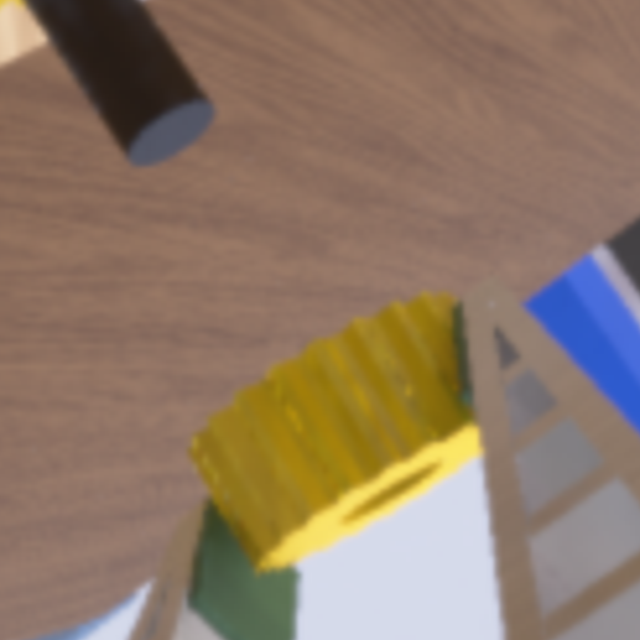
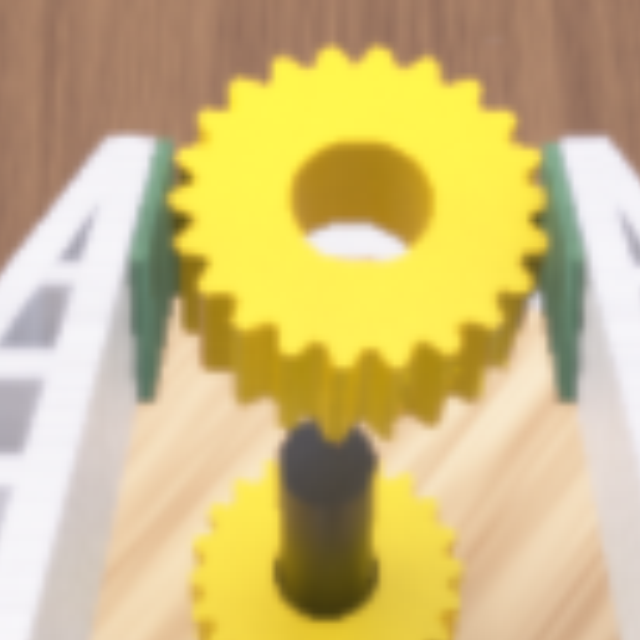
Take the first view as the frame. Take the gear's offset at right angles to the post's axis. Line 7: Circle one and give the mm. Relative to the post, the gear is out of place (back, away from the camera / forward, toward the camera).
Back, away from the camera, 4.3 mm

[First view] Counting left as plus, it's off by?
1.2 mm

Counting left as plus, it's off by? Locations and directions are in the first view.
1.2 mm

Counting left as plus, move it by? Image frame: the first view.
-1.2 mm

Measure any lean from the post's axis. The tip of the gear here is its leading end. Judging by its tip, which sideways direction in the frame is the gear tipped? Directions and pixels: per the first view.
Right

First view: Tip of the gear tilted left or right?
Right

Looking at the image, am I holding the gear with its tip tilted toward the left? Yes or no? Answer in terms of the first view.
No
